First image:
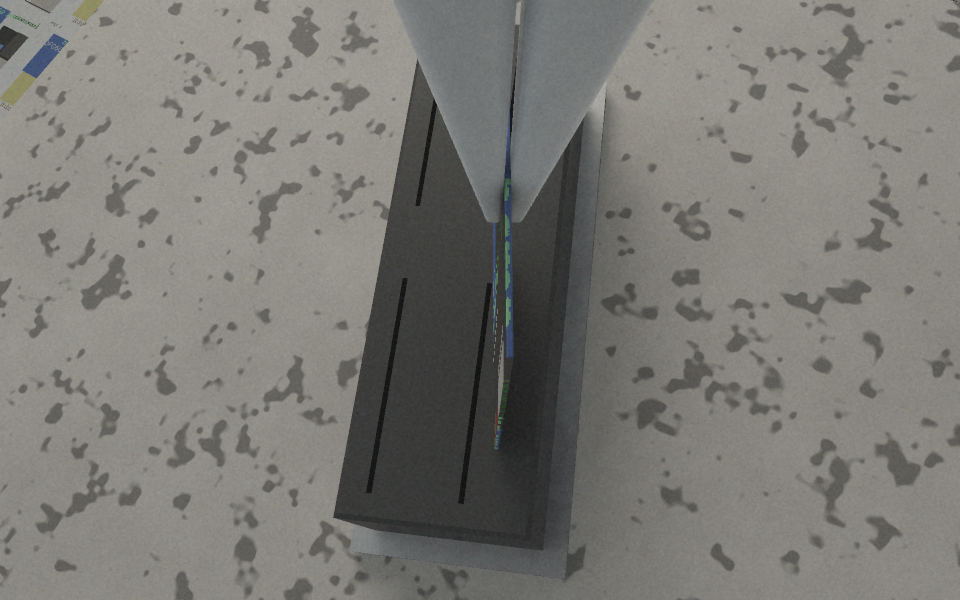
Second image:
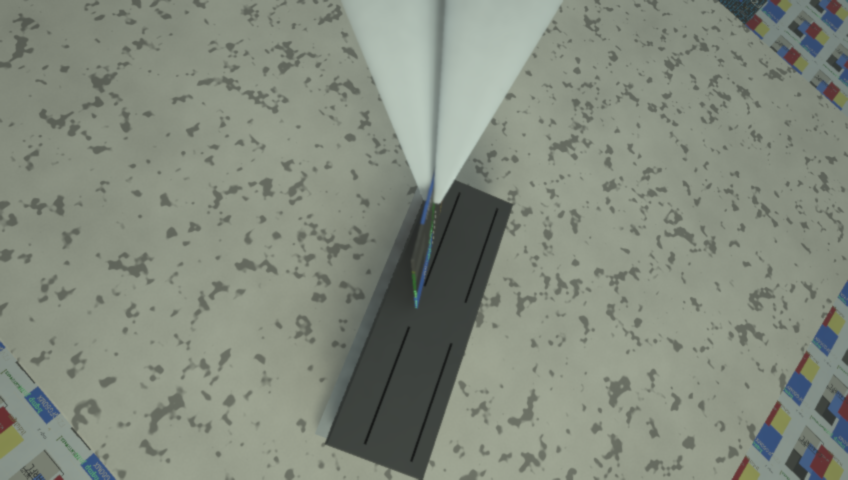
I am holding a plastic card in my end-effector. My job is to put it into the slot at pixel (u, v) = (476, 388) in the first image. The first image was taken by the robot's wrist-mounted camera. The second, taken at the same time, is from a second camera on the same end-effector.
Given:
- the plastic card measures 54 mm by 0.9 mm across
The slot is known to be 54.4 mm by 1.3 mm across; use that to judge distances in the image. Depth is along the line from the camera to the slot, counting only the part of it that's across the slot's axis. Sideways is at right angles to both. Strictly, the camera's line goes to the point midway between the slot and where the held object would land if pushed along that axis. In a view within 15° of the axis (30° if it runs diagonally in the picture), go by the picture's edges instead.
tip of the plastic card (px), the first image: (495, 337)
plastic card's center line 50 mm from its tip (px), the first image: (500, 262)
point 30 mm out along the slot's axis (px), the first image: (452, 351)
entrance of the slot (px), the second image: (442, 237)
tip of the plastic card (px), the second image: (429, 255)
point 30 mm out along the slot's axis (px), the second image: (456, 220)
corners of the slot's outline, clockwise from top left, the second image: (458, 193), (460, 194), (426, 285), (423, 284)
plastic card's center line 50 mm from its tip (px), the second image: (431, 218)
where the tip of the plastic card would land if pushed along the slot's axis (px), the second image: (428, 256)
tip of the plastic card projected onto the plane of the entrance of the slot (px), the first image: (496, 340)
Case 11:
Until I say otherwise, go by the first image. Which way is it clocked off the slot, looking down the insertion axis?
Counterclockwise
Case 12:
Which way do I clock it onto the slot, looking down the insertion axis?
Clockwise
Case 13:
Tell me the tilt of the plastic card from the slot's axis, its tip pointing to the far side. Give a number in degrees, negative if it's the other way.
6
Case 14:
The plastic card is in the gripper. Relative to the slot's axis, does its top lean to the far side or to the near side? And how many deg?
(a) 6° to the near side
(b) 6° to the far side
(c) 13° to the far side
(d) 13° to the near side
a
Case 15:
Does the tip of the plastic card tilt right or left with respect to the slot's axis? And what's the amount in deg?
left, 7°
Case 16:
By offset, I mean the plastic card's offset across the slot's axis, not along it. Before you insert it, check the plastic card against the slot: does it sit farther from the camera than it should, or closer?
Farther
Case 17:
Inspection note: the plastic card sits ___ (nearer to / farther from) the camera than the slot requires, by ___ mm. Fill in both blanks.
Farther from, 8.2 mm
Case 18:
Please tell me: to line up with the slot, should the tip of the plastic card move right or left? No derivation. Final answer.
left
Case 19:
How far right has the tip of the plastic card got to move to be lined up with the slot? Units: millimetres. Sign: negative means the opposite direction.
-9.8
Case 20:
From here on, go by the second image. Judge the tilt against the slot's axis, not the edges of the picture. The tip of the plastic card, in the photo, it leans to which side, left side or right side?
right
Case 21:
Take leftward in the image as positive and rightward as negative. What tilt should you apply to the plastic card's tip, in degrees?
8°
